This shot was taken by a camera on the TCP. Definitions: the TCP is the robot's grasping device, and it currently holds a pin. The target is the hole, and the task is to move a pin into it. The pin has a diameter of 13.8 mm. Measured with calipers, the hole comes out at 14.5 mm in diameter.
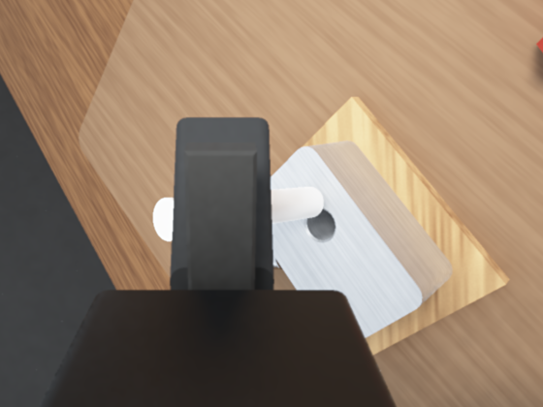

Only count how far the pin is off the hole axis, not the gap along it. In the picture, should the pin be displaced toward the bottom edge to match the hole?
Yes

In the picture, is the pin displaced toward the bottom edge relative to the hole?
No

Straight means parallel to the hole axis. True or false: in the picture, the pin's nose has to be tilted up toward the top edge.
True

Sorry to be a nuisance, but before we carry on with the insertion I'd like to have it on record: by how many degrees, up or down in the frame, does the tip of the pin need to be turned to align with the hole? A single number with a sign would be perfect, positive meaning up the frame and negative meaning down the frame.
+6°
